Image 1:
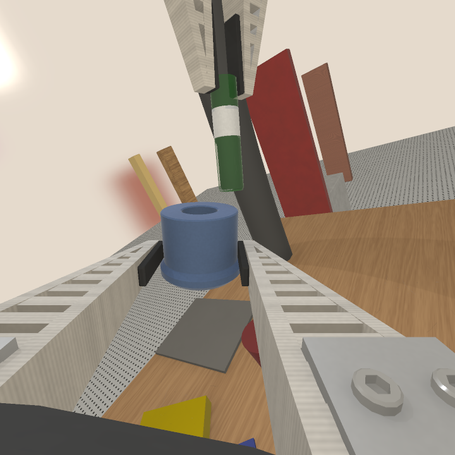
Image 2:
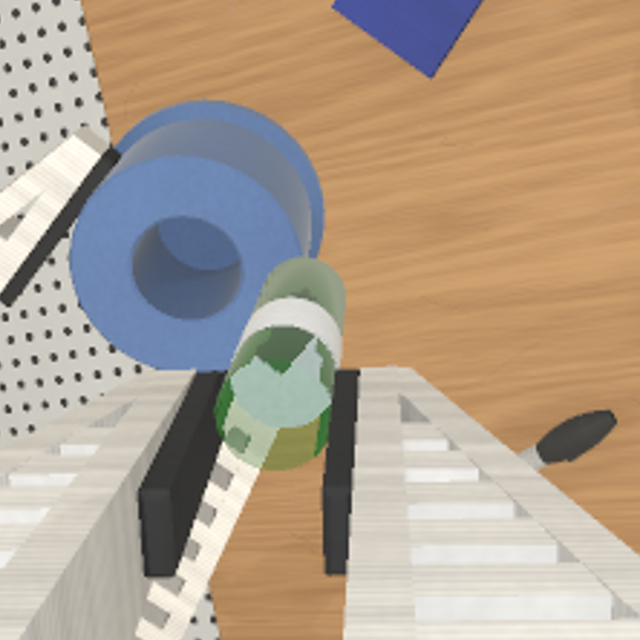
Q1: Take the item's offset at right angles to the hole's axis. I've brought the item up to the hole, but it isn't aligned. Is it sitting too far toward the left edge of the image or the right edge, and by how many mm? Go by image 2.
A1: The right edge, 13 mm
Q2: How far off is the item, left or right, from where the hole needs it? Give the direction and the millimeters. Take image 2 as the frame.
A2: 13 mm right
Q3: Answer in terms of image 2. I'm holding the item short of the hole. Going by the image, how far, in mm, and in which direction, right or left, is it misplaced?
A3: 13 mm, right
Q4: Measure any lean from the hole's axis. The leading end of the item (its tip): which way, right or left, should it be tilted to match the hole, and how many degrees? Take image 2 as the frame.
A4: Left, 2°
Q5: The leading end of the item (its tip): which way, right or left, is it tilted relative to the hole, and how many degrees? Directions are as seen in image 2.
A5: Right, 2°
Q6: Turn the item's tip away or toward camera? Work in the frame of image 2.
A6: toward
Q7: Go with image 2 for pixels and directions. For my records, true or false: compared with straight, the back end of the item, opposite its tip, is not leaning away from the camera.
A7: True
